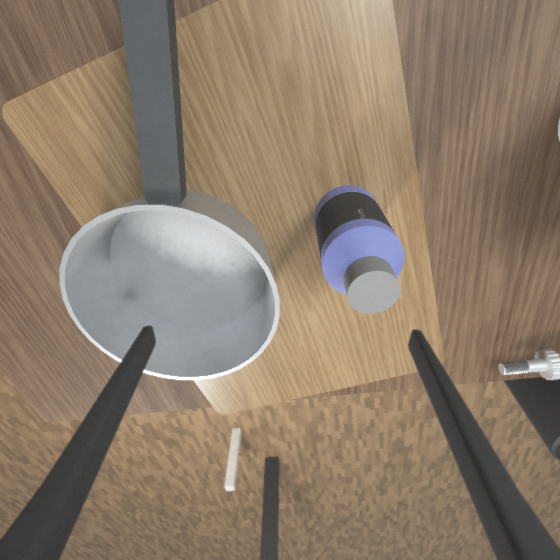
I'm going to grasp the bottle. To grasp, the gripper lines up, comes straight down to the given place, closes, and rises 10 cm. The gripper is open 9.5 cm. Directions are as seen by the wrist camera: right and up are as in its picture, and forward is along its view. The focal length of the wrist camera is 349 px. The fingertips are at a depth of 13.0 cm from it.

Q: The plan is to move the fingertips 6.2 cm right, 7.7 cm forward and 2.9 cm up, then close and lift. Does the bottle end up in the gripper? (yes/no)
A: yes

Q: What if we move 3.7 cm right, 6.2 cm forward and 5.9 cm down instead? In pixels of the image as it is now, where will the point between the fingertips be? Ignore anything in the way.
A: (349, 426)

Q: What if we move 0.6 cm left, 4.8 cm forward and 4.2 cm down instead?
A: (269, 402)

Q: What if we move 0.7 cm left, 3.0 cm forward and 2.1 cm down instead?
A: (267, 371)

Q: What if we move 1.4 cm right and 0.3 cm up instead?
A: (318, 328)
